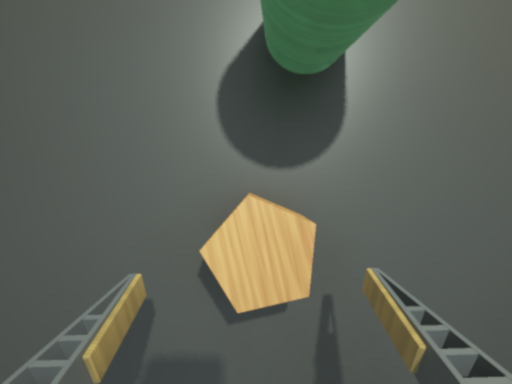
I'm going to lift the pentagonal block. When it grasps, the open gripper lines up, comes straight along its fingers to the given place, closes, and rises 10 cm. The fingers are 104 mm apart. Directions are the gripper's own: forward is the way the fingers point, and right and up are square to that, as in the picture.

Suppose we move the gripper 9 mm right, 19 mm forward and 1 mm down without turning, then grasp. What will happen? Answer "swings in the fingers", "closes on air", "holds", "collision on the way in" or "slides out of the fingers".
holds

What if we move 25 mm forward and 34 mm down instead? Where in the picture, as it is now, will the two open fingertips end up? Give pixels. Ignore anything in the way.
(171, 298) and (337, 293)

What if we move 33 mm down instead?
(156, 333) and (354, 327)
